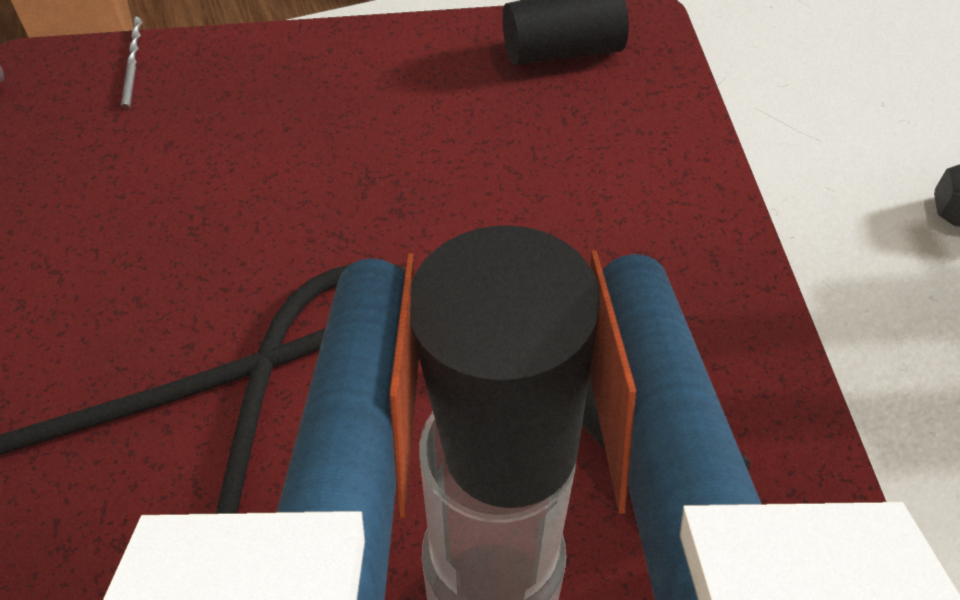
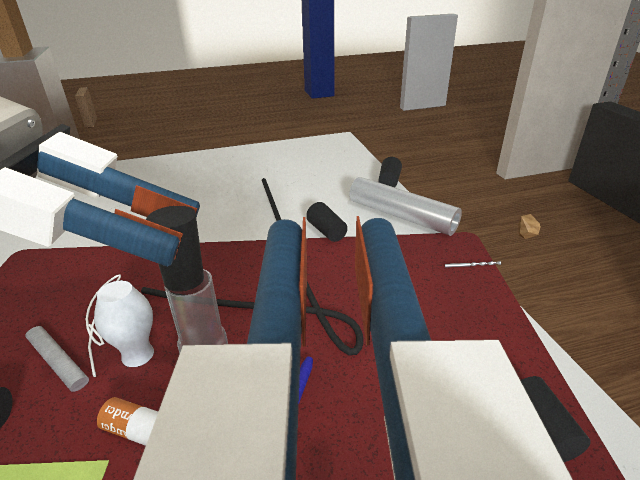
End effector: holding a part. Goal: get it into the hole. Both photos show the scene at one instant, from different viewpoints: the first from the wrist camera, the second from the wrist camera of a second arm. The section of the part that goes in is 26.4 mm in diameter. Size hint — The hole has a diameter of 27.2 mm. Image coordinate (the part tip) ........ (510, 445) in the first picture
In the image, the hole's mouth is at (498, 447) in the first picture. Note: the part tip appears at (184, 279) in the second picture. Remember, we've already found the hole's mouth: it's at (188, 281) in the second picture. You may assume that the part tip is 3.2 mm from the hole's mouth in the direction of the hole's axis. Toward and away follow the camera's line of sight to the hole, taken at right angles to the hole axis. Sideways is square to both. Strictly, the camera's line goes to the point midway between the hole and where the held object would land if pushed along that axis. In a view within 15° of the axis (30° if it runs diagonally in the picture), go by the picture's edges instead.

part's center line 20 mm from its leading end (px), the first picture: (507, 389)
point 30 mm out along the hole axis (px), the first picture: (501, 361)
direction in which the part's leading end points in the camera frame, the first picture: [0.05, 0.60, 0.80]
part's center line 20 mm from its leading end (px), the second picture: (178, 253)
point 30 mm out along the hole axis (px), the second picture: (179, 242)
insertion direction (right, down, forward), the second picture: [0.02, 0.83, 0.56]
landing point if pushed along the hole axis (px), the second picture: (185, 283)
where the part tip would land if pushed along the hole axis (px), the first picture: (510, 453)
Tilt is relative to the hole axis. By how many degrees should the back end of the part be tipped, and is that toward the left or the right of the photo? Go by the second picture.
2°, toward the left.
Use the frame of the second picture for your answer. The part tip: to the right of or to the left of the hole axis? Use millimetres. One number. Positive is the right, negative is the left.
-2
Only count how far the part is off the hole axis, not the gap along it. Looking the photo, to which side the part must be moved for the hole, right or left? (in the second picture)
Right
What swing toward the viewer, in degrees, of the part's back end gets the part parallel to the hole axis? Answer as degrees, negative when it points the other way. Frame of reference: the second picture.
3
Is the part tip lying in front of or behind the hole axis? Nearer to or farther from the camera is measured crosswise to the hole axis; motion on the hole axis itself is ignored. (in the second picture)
in front
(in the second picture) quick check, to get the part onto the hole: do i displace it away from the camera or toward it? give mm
away from the camera, 1 mm
